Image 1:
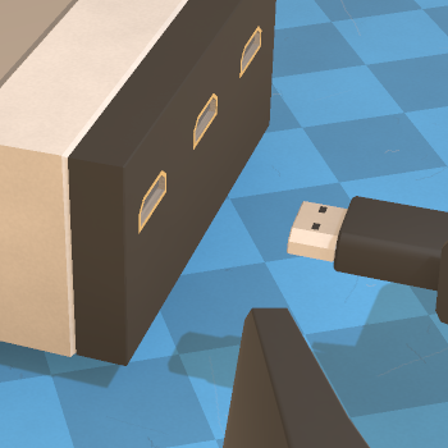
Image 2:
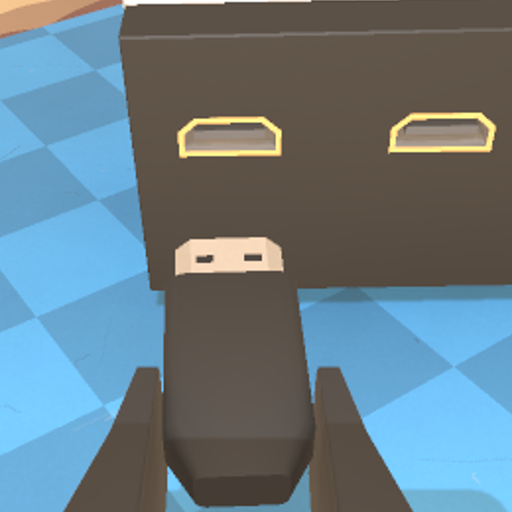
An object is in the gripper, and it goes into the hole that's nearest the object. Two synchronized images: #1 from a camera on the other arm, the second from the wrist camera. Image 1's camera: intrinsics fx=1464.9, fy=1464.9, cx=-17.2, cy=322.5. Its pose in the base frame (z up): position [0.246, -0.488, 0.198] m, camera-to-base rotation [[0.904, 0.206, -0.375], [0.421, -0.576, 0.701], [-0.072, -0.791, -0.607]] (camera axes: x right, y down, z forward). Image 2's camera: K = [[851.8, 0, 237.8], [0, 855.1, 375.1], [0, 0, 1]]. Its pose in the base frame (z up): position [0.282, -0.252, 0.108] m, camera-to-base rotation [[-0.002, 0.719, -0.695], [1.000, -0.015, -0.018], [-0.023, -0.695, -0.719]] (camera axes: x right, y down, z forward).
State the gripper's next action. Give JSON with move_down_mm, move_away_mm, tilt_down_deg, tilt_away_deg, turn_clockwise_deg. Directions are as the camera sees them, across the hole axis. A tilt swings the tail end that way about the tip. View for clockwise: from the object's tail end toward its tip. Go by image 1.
{"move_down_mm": 0.1, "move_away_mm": 0.0, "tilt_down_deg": 0, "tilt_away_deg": -3, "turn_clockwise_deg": -1}
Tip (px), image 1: x=295, y=223
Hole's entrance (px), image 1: x=152, y=198
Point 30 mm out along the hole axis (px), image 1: x=301, y=225
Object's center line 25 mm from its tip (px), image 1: x=429, y=248
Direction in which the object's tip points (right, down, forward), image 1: [-0.93, -0.21, 0.32]
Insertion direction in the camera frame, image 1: [-0.90, -0.21, 0.37]
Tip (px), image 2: x=227, y=250
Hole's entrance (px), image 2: x=229, y=137
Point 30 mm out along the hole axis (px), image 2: x=227, y=256
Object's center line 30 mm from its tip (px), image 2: x=238, y=427
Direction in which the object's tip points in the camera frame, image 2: [-0.05, -0.74, 0.67]
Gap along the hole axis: 0.0288 m
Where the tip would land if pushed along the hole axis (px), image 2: x=229, y=136
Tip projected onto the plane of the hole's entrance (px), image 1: x=152, y=197
